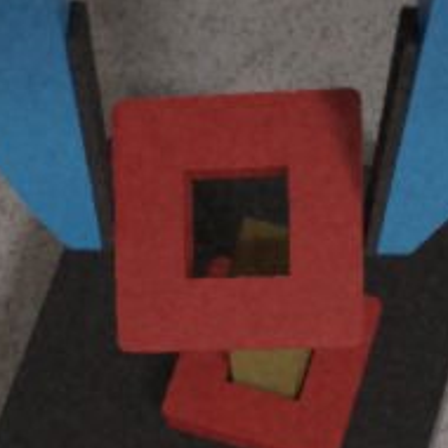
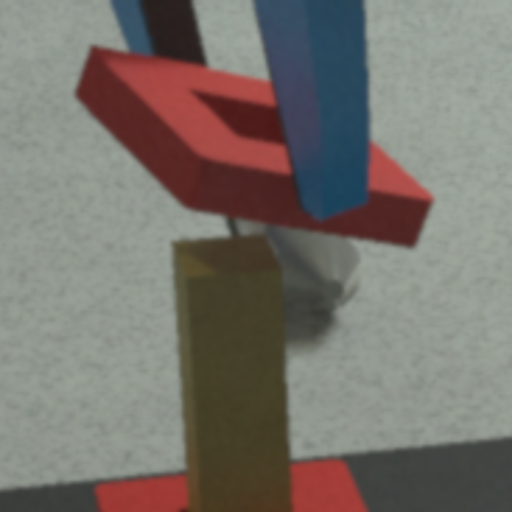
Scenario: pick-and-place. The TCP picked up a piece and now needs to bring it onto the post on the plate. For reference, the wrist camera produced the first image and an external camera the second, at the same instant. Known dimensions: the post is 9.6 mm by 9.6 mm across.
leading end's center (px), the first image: [243, 229]
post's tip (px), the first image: [271, 261]
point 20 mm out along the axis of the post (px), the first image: [270, 172]
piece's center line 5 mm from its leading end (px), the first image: [237, 223]
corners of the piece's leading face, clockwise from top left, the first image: [122, 112], [362, 99], [363, 347], [130, 352]
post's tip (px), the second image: [226, 254]
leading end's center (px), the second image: [244, 173]
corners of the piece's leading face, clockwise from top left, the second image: [68, 94], [299, 138], [420, 251], [184, 211]
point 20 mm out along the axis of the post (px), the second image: [215, 68]
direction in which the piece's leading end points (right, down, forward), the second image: [-0.40, 0.85, 0.33]
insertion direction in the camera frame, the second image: [-0.07, 0.86, 0.50]
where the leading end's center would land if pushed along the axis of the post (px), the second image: [249, 263]
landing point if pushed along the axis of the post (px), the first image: [245, 269]
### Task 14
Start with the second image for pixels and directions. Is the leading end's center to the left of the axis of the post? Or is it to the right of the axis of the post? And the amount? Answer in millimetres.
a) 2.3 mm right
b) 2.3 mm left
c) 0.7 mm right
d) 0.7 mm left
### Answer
a
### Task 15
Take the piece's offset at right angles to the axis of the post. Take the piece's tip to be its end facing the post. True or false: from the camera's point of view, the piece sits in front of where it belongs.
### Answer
True
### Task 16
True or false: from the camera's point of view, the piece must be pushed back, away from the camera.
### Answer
True
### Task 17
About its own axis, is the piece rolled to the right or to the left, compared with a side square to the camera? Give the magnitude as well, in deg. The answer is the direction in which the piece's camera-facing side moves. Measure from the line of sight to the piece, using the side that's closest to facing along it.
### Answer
right, 33°
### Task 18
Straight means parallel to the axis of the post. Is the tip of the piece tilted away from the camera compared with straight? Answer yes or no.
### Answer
no
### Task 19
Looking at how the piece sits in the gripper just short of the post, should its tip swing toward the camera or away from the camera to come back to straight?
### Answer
Its tip should swing 4° away from the camera.
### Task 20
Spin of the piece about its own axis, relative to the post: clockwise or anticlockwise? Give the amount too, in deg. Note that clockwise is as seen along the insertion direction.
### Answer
anticlockwise, 16°
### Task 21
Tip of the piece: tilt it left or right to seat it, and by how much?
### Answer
Right by 21°
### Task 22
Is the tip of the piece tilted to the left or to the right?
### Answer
The tip is tilted to the left.
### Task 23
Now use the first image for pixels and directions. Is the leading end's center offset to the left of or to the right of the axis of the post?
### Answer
left
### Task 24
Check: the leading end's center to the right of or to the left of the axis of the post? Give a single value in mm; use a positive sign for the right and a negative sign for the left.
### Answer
-3.2
